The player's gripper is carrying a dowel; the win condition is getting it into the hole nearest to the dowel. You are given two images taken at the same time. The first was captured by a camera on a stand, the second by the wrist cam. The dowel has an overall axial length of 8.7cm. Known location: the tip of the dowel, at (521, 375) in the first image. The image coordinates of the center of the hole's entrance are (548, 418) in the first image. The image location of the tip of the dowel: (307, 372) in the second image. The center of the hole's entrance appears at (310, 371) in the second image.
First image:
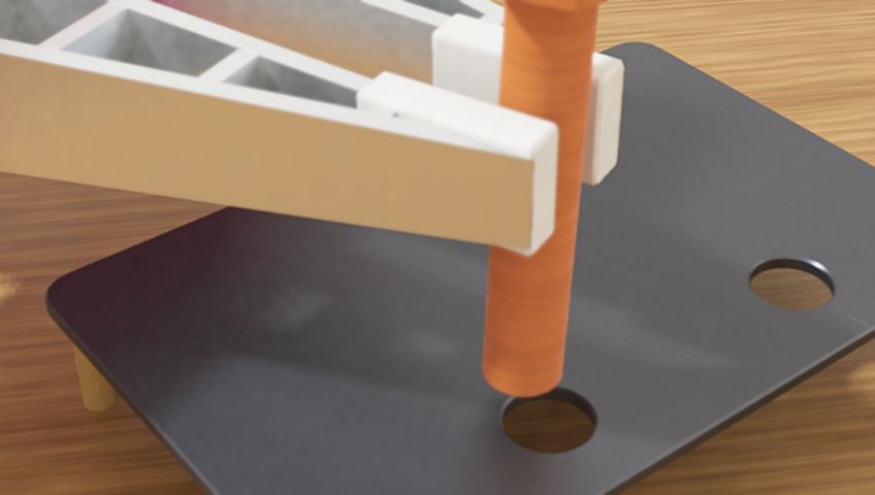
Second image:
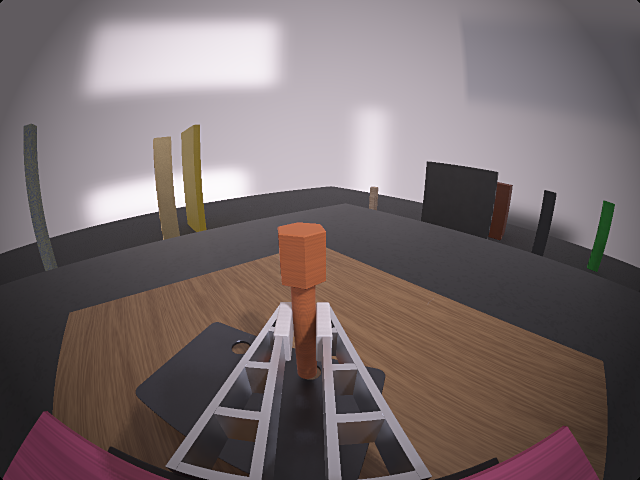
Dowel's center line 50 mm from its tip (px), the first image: (546, 72)
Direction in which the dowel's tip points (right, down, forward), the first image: [-0.03, 0.80, 0.60]
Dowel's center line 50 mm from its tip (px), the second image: (303, 303)
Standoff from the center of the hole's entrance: 4.7 mm
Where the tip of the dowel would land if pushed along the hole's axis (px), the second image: (307, 377)
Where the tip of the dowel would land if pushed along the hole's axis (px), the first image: (520, 398)

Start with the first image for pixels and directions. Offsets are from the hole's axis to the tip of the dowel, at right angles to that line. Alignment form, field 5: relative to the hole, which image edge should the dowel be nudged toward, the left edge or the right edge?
Right edge

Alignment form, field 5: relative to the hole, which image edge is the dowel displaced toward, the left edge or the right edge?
Left edge

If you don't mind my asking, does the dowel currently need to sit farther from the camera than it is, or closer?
closer

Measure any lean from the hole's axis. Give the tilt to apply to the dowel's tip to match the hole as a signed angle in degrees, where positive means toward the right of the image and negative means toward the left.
+2°

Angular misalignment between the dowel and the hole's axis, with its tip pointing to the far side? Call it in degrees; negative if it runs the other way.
0
